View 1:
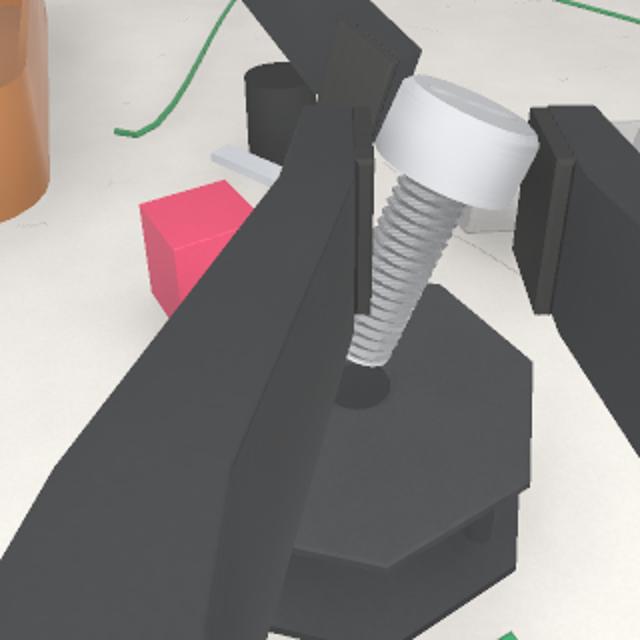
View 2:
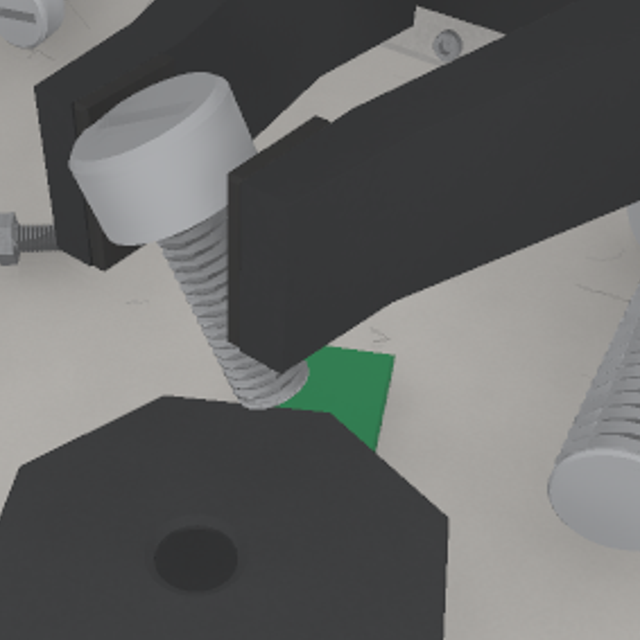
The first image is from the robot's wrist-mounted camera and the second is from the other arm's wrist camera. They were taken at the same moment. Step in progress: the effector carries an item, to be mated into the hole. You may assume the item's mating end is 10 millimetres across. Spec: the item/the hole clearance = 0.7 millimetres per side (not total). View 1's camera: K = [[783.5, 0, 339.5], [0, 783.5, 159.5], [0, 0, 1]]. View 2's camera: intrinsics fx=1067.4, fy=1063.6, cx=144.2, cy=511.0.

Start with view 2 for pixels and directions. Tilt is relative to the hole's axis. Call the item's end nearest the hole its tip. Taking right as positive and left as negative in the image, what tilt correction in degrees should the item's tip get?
-23°
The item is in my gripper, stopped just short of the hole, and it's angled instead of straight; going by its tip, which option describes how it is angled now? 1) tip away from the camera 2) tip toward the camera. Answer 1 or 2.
2
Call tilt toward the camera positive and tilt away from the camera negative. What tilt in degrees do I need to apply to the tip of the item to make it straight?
-9°
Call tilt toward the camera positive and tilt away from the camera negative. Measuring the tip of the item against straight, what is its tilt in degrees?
+9°
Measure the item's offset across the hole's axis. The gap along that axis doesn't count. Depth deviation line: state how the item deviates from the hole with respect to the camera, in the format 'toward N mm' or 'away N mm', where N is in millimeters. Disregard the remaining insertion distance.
away 11 mm
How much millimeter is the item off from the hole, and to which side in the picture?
10 mm to the right
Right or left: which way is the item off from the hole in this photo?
It's off to the right.
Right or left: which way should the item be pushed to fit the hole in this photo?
It should be pushed to the left.
